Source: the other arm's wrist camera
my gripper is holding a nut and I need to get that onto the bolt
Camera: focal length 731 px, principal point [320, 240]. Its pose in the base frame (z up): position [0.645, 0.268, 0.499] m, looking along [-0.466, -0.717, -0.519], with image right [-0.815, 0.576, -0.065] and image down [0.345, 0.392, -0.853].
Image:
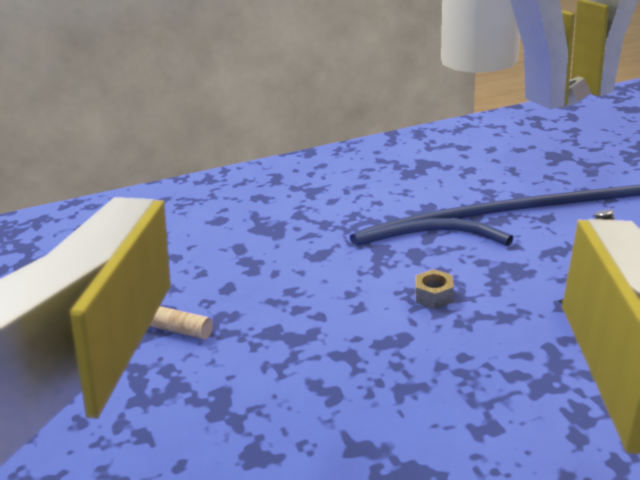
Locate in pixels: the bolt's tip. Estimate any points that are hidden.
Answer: [603, 212]
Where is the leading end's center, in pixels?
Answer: [573, 100]
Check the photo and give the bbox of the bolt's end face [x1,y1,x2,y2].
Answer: [593, 209, 613, 214]
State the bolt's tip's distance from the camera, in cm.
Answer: 31.7 cm
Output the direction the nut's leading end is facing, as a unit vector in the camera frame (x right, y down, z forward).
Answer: [0.50, 0.83, 0.24]
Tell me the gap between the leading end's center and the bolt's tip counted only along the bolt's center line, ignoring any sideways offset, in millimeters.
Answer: 46.5 mm
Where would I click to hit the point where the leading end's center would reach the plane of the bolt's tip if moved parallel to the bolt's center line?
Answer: [594, 214]
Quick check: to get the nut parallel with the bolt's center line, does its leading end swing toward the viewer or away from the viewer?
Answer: Toward
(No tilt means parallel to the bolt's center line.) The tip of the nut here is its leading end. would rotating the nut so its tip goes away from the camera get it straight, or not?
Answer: no
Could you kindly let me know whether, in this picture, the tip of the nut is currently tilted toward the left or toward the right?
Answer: The tip is tilted toward the right.
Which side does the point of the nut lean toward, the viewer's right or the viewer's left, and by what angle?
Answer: The viewer's right, 14°
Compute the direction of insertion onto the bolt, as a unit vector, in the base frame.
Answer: [0.06, 0.40, -0.92]
